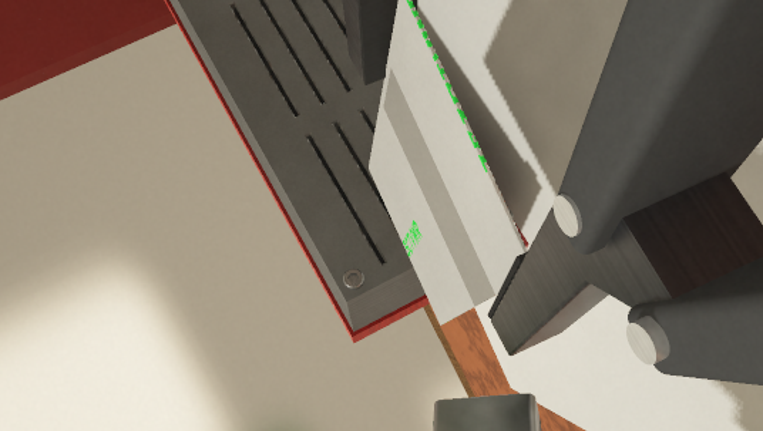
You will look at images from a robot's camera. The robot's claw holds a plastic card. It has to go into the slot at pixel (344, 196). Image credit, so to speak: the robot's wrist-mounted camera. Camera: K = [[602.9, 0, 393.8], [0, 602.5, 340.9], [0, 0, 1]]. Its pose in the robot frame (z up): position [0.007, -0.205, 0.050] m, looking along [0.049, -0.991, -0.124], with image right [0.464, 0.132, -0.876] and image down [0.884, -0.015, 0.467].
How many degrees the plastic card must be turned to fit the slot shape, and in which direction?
4° counterclockwise

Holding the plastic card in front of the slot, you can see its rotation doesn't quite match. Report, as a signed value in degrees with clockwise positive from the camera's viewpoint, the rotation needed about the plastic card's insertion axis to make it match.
-4 degrees

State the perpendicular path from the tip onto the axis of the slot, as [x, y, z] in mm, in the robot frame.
[-28.4, -8.1, 6.7]

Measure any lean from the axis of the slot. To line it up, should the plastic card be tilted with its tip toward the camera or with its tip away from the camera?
Tilt it 11° with its tip toward the camera.

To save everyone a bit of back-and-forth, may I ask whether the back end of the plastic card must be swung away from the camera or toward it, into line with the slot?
Away

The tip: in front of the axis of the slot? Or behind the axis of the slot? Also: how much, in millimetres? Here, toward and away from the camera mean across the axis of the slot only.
24.1 mm in front

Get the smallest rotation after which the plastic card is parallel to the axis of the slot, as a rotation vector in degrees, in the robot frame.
[0, 0, 12]

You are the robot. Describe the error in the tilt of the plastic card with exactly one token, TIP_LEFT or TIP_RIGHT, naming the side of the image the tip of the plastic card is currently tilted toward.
TIP_LEFT

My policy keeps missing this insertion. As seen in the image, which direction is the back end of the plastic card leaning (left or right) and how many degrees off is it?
Right, 5 degrees

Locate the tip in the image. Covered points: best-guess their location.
x=405, y=246

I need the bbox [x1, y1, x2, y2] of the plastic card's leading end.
[370, 171, 440, 321]

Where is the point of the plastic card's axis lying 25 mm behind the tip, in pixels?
x=417, y=224

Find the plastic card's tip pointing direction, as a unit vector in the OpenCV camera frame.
[-0.11, 0.07, 0.99]

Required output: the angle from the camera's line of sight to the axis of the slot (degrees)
29

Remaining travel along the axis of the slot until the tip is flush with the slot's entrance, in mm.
10.6 mm

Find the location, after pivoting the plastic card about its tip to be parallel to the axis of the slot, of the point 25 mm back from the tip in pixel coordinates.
x=407, y=208

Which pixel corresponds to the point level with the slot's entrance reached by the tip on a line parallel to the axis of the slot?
x=404, y=259
